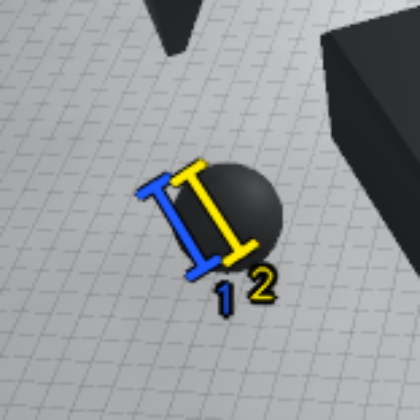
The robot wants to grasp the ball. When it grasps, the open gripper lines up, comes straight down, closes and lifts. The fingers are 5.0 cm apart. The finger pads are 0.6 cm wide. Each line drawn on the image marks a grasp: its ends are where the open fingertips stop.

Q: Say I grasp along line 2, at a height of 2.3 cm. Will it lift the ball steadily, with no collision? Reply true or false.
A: true
